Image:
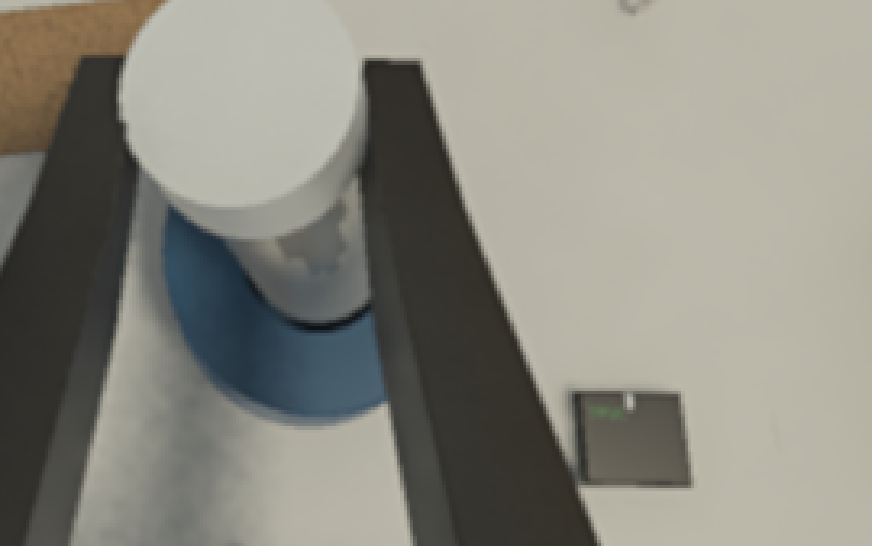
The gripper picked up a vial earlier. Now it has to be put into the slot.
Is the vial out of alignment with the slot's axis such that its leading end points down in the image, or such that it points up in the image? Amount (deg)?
Down, 4°

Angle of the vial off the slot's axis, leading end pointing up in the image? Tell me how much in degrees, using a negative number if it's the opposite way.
-4
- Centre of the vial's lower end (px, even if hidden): (319, 245)

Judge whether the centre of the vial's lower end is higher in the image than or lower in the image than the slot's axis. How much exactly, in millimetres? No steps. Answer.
Lower, 1 mm
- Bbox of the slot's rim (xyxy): [241, 171, 393, 333]
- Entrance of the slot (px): (317, 249)
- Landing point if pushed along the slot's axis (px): (317, 253)

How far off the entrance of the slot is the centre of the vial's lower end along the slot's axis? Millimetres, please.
Can't tell exactly when looking along the axis: roughly 0 to 12 mm. A side view would help.
